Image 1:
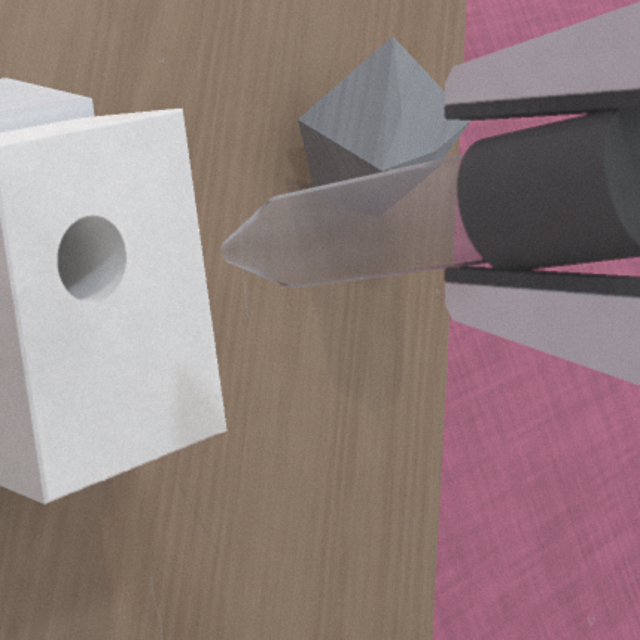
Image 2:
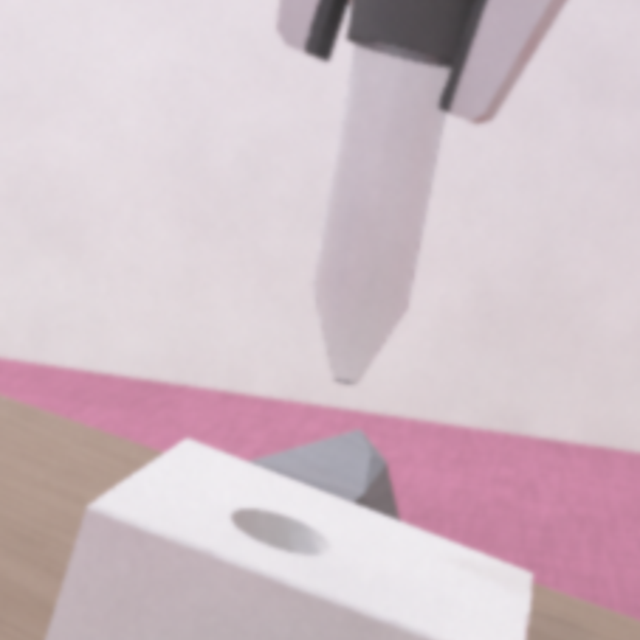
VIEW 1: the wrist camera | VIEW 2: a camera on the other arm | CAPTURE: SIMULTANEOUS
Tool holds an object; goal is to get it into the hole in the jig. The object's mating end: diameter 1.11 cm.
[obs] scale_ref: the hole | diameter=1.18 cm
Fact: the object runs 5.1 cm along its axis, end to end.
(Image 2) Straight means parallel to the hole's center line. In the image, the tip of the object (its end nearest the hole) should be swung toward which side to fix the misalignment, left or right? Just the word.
left

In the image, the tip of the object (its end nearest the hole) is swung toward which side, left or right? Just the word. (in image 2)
right

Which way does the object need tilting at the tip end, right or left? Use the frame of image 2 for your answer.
Left

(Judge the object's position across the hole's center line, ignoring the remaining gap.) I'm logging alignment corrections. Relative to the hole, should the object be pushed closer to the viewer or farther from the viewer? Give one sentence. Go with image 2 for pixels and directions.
It should be pushed closer to the viewer.

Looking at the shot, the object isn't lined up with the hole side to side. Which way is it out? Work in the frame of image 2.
Right

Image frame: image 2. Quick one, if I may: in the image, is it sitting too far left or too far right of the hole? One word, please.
right

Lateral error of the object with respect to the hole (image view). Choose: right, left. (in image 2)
Right

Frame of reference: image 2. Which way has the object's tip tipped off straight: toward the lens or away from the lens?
Toward the lens, by 3°.
